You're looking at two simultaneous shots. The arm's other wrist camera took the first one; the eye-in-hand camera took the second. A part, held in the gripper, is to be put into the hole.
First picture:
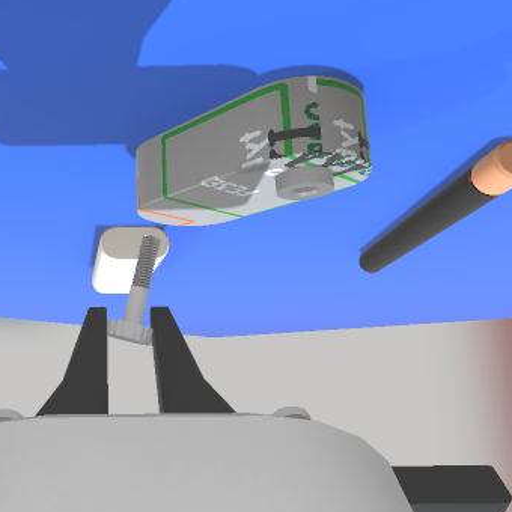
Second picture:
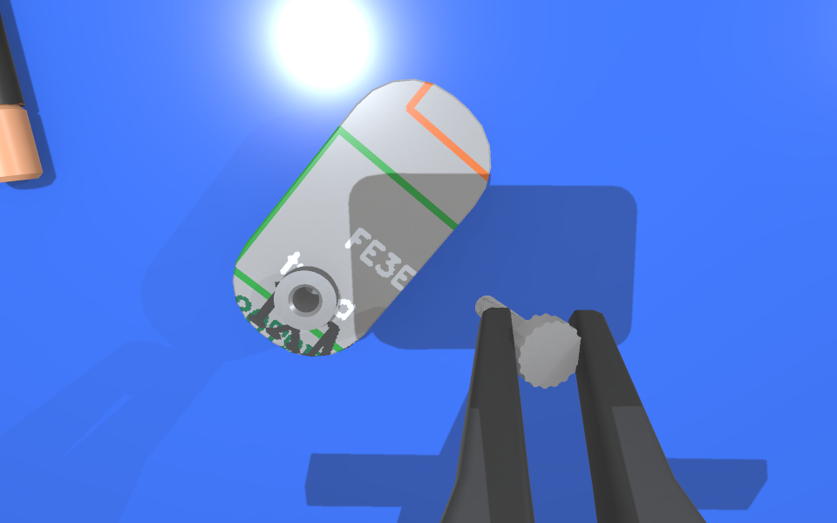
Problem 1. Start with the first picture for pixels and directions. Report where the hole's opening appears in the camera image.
(304, 191)
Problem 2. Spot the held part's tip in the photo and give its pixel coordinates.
(151, 237)
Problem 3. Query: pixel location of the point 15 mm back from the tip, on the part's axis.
(135, 307)
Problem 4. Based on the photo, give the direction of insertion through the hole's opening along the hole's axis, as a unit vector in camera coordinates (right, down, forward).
[-0.01, -0.98, 0.21]
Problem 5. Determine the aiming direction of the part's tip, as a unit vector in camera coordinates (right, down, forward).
[0.24, -0.95, 0.21]
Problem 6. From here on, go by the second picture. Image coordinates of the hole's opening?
(305, 300)
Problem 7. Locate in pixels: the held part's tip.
(485, 306)
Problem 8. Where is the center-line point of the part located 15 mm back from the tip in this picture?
(526, 337)
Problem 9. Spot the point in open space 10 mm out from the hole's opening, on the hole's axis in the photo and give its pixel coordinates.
(295, 318)
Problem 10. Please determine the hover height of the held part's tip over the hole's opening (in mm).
8.9
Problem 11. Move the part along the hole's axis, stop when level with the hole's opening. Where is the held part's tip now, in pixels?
(477, 292)
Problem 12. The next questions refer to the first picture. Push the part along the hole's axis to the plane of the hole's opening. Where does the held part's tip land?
(150, 196)
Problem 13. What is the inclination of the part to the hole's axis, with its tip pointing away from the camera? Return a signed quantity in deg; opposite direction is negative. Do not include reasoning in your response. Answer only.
3
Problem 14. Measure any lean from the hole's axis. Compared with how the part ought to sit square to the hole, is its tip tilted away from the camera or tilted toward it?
Away from the camera
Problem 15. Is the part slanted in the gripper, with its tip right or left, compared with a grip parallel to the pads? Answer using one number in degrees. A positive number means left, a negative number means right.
-14
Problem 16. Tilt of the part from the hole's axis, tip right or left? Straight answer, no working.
Right
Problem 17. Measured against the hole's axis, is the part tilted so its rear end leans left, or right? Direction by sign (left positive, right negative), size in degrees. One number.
14
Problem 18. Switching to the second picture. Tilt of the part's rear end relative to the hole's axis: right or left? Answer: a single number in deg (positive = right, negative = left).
14
